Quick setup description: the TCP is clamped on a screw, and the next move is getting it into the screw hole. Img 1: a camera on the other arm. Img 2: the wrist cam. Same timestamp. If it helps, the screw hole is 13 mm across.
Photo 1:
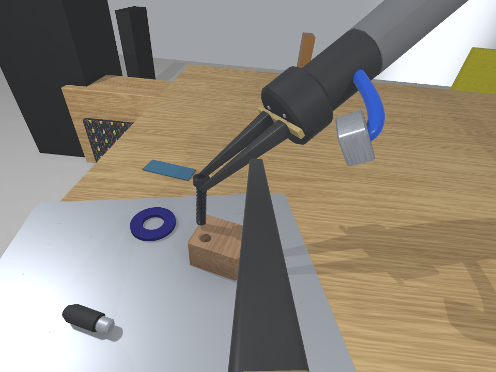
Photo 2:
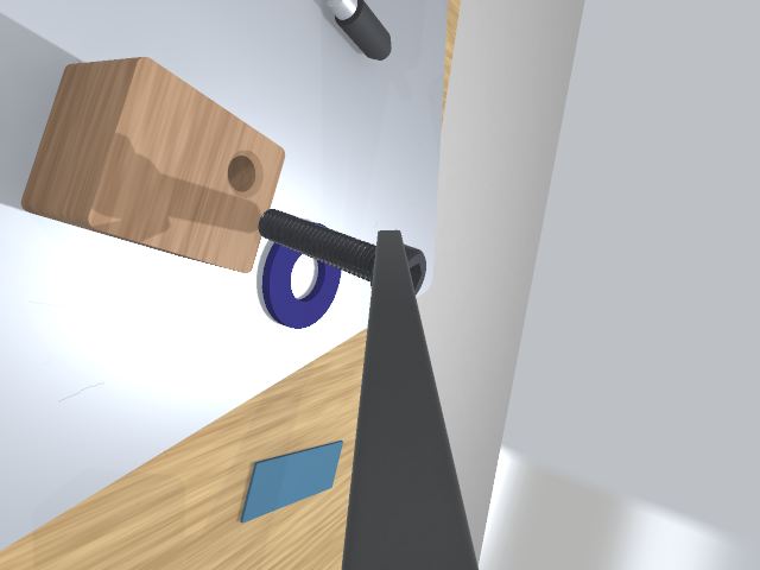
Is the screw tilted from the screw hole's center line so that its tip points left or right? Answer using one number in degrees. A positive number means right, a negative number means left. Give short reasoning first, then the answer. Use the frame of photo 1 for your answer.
Tip at (201, 222)
50 mm back along its center line: (201, 187)
If it were straight, that would be at (199, 190)
The difference has a component of 1.6 px right
At about 0.91 px/mm, that's 1.6 / 0.91 = 1.8 mm
Its back end leans asin(1.8 / 50) = 2° that way, so its tip points left
Answer: -2
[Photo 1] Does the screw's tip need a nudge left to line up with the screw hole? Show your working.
Tip at (201, 222), screw hole at (205, 236)
Gap along the axis ≈ 5.7 mm
Pushed straight in, it lands at (201, 225)
Its miss has a component of 3.8 px left
Scale that way ≈ 0.84 px/mm
Offset = 3.8 / 0.84 = 4.5 mm
Answer: No
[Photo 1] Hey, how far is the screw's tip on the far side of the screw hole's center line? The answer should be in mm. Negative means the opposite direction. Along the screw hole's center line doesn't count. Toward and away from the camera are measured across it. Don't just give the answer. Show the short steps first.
Photo 1: tip at (201, 222), screw hole at (205, 236)
Photo 2: tip at (269, 223), screw hole at (245, 174)
Let g be the gap along the axis, d the offset away from photo 1's camera, and s the offset to the right in photo 1
s ≈ -4.5 mm
In photo 1 it looks 17.3 mm out along the axis: 0.66 g + 0.75 d + 0.01 s = 17.3
In photo 2 it looks 17.1 mm across the axis (down is positive): 0.99 d + 0.17 s = 17.1
Solving: g = 5.8 mm, d = 18.0 mm
Answer: 18.0
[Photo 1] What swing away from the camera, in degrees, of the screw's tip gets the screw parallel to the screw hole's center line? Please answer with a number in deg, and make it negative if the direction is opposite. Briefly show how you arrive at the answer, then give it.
If it were straight, the screw would be seen about 44° from end-on
It's seen about 52° from end-on
Its back end leans 52 - 44 = 8° away from the camera, so its tip points towards the camera
Answer: 8
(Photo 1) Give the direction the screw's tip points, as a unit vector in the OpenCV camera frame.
[-0.09, 0.87, 0.49]
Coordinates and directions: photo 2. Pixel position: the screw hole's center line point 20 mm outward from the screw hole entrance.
(286, 178)
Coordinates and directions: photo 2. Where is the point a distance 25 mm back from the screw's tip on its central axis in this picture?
(319, 242)
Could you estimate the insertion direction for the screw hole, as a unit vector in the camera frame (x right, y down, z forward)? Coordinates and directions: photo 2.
[-0.83, -0.20, 0.52]
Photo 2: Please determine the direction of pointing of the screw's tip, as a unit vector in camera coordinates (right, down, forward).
[-0.80, -0.34, 0.49]
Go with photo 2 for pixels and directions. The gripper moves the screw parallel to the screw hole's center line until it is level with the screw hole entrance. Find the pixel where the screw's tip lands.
(258, 221)
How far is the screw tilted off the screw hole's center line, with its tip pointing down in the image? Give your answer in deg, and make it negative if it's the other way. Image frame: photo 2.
-8
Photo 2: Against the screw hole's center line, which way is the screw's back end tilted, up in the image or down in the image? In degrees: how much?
8° down
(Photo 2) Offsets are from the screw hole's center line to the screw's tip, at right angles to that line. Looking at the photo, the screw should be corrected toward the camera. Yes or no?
Yes
